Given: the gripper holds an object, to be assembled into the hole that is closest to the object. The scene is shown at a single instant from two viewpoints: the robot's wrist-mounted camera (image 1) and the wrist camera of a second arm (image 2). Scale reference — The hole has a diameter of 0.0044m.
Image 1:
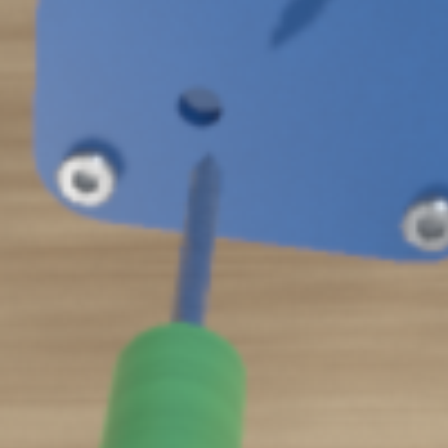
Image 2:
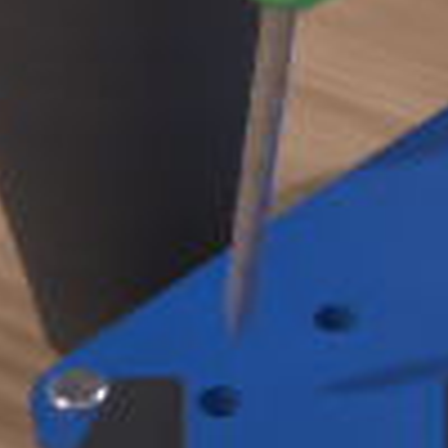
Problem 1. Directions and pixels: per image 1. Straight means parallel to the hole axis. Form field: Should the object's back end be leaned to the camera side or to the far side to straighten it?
The back end should be leaned 5.8° to the far side.
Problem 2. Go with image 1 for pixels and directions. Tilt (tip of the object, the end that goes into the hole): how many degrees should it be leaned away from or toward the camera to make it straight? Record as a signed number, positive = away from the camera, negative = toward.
-5.8°
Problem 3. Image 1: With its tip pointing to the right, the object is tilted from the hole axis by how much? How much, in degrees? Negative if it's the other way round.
-4.2
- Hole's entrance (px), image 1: (199, 107)
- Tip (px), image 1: (209, 154)
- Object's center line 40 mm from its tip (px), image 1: (179, 383)
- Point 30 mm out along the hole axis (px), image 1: (143, 279)
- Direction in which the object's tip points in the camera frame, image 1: [-0.06, -0.44, 0.89]
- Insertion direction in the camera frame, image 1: [0.04, -0.51, 0.86]
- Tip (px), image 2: (234, 344)
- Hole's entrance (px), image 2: (219, 401)
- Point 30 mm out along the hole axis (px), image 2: (210, 142)
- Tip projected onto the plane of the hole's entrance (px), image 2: (236, 411)
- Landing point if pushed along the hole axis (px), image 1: (223, 110)
